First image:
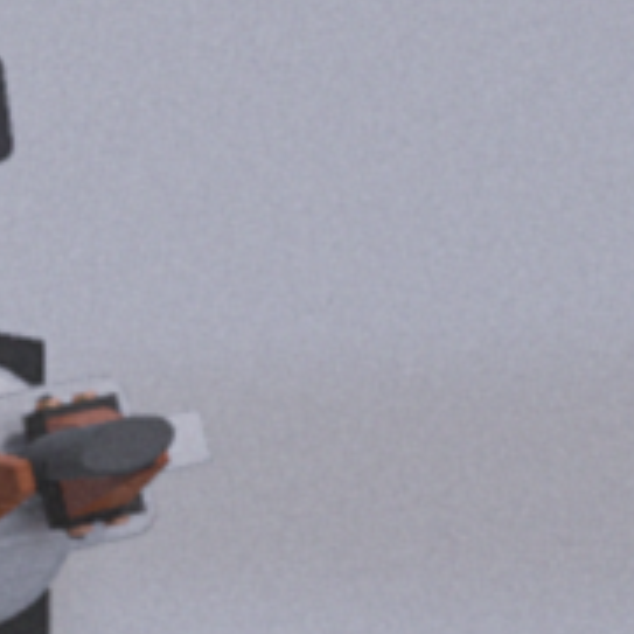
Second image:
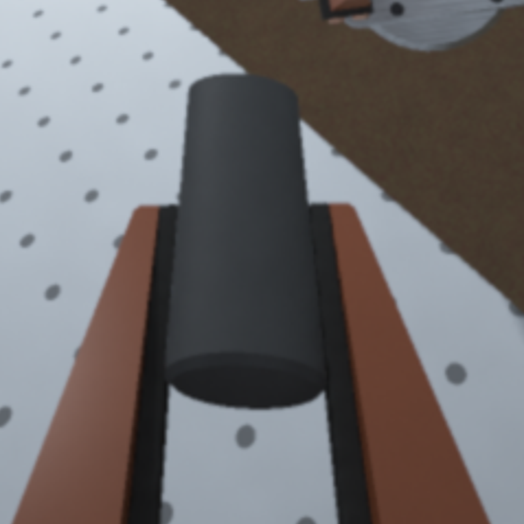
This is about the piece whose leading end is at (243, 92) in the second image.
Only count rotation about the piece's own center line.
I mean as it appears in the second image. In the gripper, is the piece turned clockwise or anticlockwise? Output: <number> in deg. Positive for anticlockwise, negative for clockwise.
-8

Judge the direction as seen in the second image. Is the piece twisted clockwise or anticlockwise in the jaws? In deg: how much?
8° clockwise

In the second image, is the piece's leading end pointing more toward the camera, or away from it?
away

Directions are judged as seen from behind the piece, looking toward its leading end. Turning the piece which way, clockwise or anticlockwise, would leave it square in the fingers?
anticlockwise

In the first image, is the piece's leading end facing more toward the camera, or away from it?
toward
